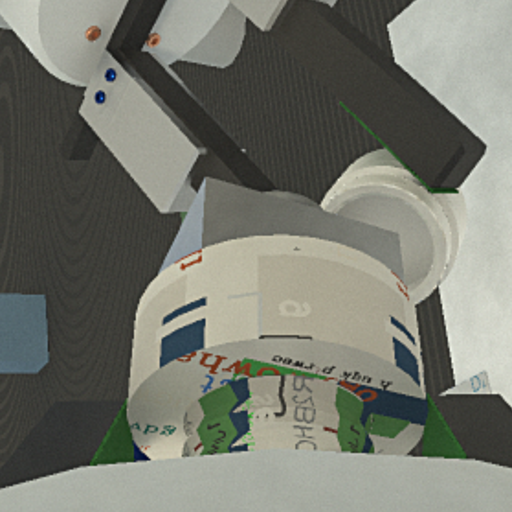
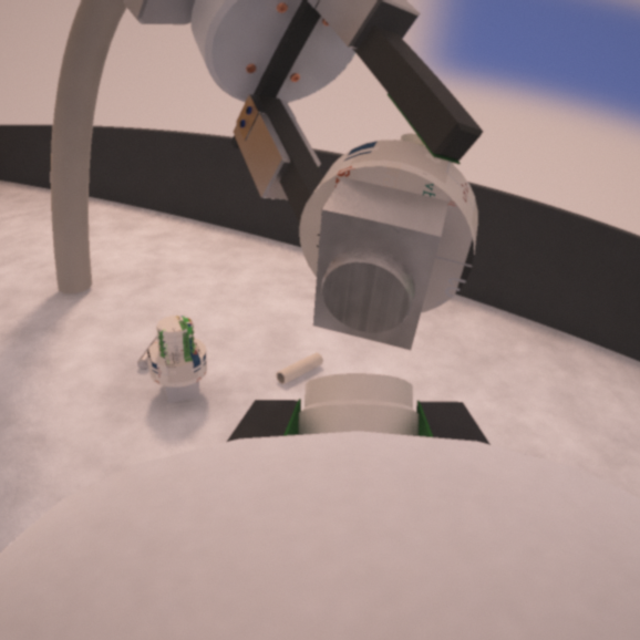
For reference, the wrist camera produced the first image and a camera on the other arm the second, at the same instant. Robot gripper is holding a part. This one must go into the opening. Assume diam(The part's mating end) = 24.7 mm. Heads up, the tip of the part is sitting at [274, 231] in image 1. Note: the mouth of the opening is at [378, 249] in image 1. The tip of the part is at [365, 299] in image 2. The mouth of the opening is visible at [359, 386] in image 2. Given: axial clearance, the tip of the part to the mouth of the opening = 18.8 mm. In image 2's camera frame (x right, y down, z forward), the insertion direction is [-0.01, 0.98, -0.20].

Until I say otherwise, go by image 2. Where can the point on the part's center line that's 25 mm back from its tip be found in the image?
[384, 248]
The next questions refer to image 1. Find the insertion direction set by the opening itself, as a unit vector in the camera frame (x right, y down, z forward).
[0.29, -0.51, 0.81]
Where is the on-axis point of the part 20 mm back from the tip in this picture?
[275, 307]
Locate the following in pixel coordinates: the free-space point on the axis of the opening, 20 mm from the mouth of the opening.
[358, 284]
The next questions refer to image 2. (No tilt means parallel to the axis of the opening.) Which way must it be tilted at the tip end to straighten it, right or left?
right
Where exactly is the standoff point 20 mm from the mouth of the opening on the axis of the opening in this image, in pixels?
[359, 321]
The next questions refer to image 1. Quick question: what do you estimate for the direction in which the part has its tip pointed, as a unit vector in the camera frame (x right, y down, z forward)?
[-0.03, -0.84, 0.53]
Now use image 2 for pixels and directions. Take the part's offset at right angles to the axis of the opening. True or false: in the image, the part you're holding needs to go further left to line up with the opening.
True
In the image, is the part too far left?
No
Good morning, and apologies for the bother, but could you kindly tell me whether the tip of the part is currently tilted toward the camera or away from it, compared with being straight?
Toward
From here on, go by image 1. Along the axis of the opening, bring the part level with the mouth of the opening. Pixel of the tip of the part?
[300, 202]
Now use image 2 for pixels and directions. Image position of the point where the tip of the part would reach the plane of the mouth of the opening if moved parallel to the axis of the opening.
[364, 368]
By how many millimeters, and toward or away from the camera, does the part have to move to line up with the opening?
20.5 mm away from the camera.
